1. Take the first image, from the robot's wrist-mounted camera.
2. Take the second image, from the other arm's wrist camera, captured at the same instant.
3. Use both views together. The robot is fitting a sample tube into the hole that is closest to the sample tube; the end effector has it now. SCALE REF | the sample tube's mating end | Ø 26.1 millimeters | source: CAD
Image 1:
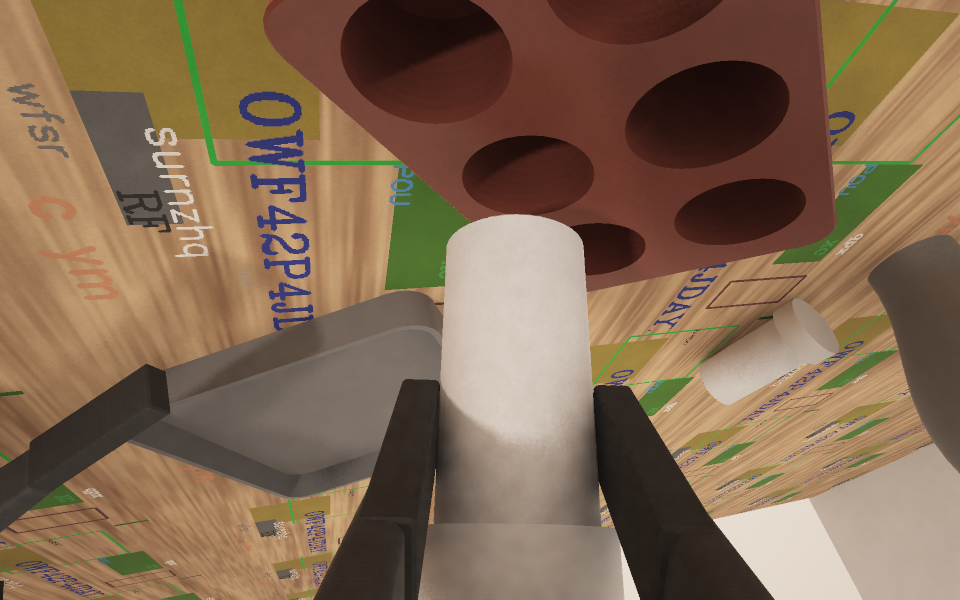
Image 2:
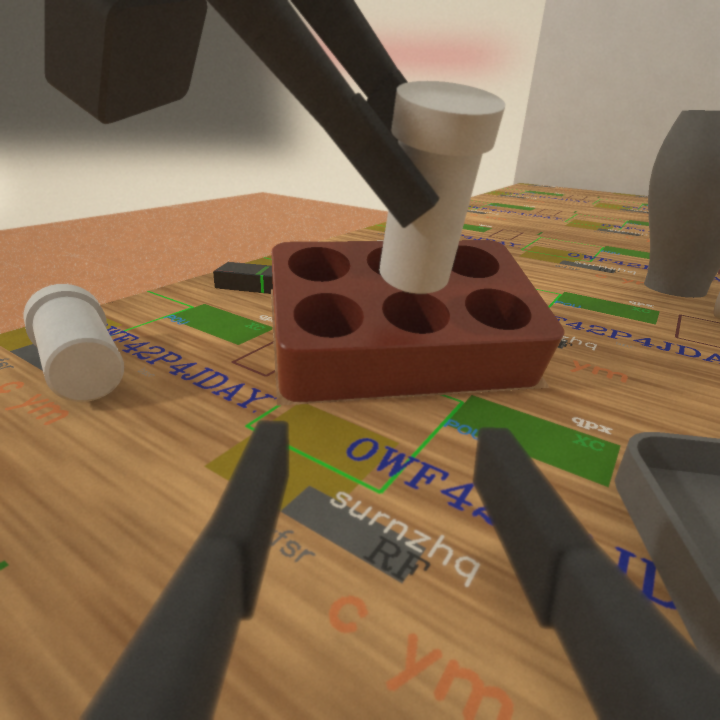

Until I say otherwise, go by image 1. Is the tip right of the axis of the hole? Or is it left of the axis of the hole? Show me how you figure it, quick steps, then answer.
Tip at (514, 247), hole at (527, 179)
Gap along the axis ≈ 18.2 mm
Pushed straight in, it lands at (514, 169)
Its miss has a component of 13.0 px left
Scale that way ≈ 4.82 px/mm
Offset = 13.0 / 4.82 = 2.7 mm
Final answer: left
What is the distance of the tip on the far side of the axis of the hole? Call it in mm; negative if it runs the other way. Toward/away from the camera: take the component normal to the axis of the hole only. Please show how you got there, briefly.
Image 1: tip at (514, 247), hole at (527, 179)
Image 2: tip at (413, 274), hole at (416, 311)
Let g be the gap along the axis, d the offset away from image 1's camera, and s the offset to the right in image 1
s ≈ -2.7 mm
In image 1 it looks 12.6 mm out along the axis: 0.81 g + 0.59 d + 0.01 s = 12.6
In image 2 it looks -3.8 mm across the axis (right is positive): 1.0 d + 0.09 s = -3.8
Solving: g = 18.2 mm, d = -3.6 mm
Final answer: -3.6
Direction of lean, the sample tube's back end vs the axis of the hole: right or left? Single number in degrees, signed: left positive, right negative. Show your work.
Tip at (514, 247)
50 mm back along its center line: (516, 526)
If it were straight, that would be at (514, 526)
The difference has a component of 2.5 px right
At about 6.41 px/mm, that's 2.5 / 6.41 = 0.4 mm
Its back end leans asin(0.4 / 50) = 0° that way
Final answer: 0
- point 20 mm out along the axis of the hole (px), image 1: (528, 263)
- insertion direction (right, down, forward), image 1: [0.03, -0.91, 0.41]
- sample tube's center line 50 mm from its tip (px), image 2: (442, 136)
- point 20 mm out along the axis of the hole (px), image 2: (425, 269)
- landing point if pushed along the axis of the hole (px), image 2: (406, 312)
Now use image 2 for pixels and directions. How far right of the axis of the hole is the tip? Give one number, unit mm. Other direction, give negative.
-3.8
